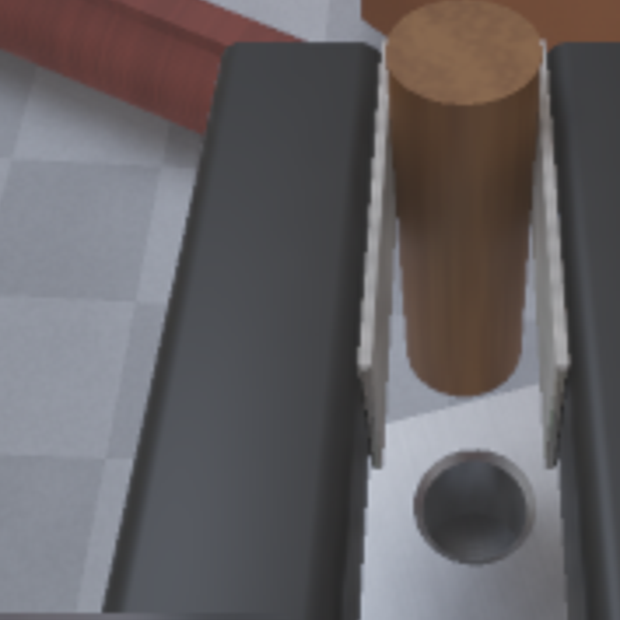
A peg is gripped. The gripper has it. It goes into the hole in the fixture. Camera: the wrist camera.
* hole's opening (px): (474, 505)
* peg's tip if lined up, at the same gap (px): (476, 401)
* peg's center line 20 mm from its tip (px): (463, 201)
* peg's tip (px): (463, 346)
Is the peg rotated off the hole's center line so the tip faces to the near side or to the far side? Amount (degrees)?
0°
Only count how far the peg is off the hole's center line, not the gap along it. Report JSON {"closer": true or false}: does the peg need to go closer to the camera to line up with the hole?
{"closer": true}
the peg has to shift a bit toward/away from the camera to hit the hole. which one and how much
toward, 5.6 mm
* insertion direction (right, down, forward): [0.00, 0.66, 0.75]
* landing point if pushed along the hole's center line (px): (463, 454)
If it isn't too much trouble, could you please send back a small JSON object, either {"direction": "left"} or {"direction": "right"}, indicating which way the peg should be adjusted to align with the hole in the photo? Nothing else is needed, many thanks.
{"direction": "right"}
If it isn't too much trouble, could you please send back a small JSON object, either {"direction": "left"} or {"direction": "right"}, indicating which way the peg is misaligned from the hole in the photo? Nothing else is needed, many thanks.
{"direction": "left"}
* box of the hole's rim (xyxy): [422, 457, 527, 556]
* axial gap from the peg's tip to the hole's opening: 20.1 mm
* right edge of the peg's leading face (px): (521, 347)
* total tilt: 0°
